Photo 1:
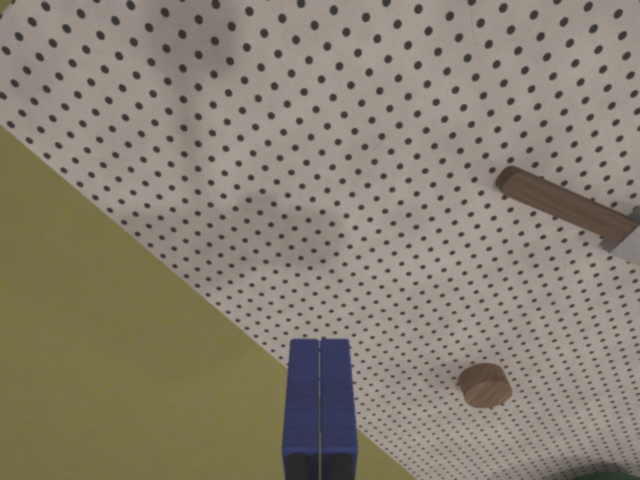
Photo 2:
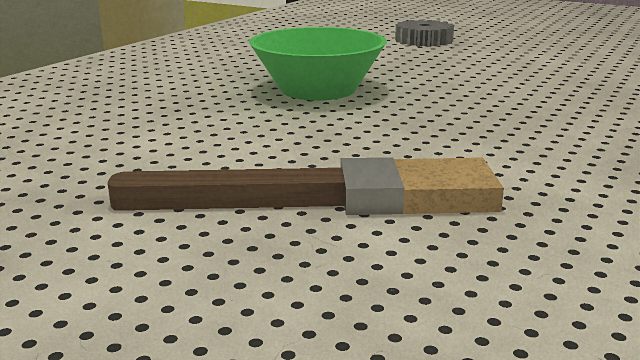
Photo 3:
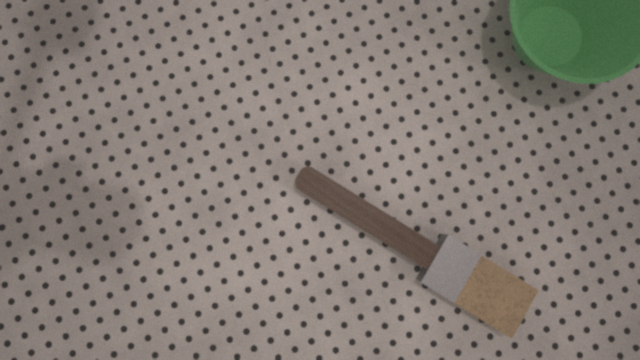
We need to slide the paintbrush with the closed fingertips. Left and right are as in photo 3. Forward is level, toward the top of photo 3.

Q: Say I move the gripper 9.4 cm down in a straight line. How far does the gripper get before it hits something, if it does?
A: All the way
